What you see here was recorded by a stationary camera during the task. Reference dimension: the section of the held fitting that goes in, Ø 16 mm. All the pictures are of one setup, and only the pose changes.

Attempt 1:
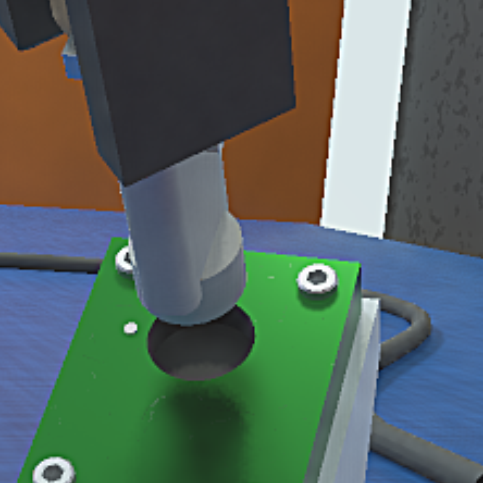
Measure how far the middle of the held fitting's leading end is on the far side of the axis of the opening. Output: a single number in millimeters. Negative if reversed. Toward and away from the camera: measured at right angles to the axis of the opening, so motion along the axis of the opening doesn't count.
0.0
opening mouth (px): [200, 338]
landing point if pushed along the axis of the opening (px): [200, 338]

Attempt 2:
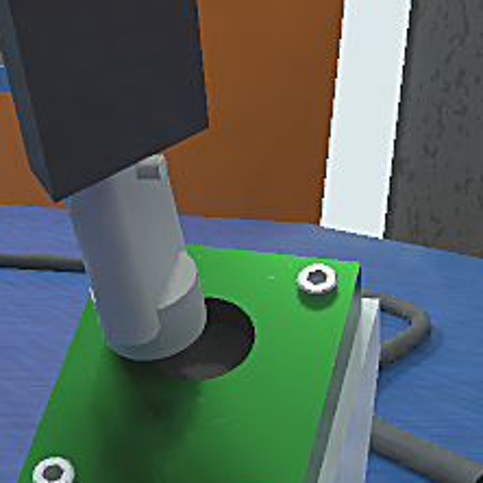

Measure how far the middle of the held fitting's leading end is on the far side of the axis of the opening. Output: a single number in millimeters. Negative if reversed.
2.5
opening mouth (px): [200, 338]
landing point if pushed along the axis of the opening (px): [157, 333]

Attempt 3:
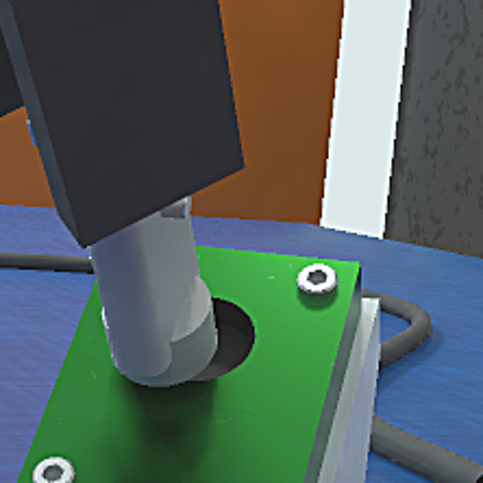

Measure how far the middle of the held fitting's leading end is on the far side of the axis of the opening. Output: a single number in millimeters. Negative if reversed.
-2.2
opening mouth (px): [200, 338]
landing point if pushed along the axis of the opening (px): [166, 355]

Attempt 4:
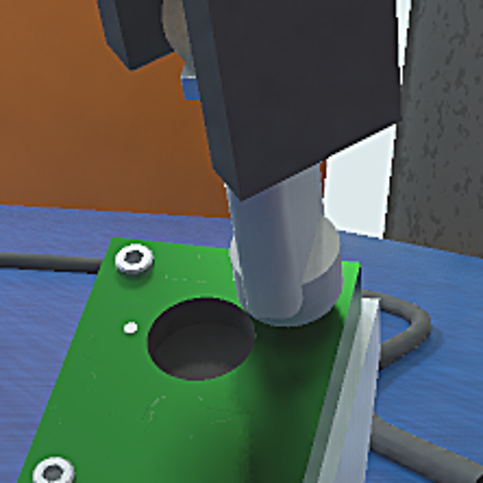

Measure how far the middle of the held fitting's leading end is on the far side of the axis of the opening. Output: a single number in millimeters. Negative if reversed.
4.9
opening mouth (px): [200, 338]
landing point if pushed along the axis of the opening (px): [291, 301]

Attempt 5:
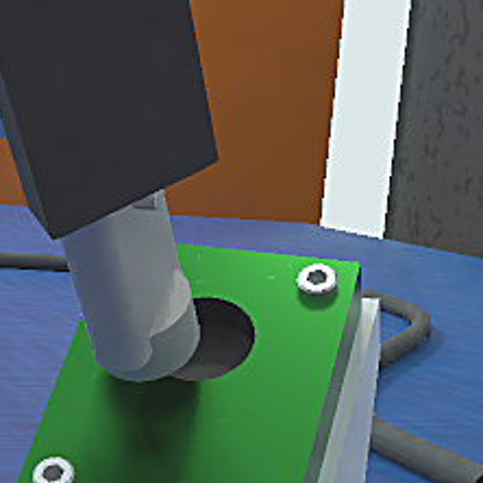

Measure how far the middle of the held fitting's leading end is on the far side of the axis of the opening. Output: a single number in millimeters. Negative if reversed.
-2.4
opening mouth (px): [200, 338]
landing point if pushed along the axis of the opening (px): [150, 360]

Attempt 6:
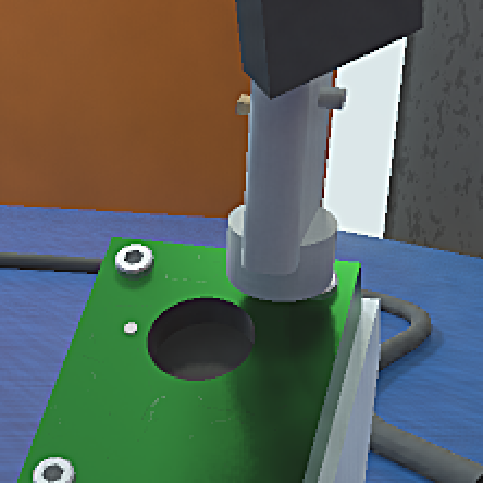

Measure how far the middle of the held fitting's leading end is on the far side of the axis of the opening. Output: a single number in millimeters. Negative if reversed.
5.9
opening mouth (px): [200, 338]
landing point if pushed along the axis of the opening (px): [281, 297]

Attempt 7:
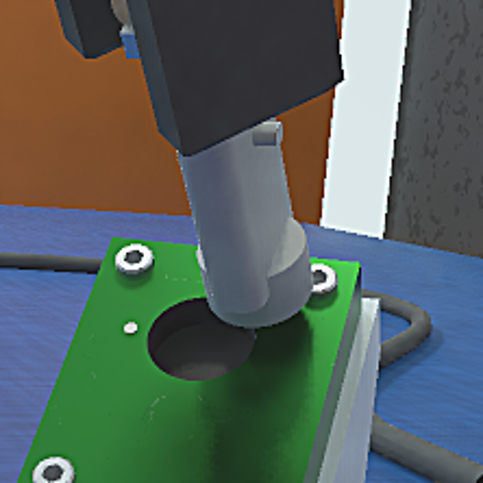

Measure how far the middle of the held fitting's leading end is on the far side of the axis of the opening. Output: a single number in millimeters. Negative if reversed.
4.0
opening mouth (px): [200, 338]
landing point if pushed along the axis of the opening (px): [262, 309]

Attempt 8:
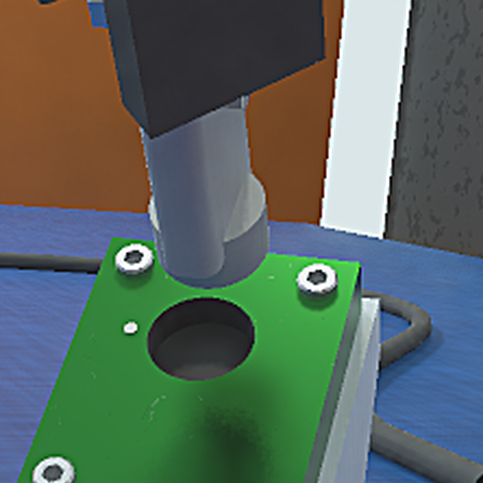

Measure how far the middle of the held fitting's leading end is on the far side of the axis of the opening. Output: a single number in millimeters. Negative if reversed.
1.2
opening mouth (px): [200, 338]
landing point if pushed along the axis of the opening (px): [224, 328]
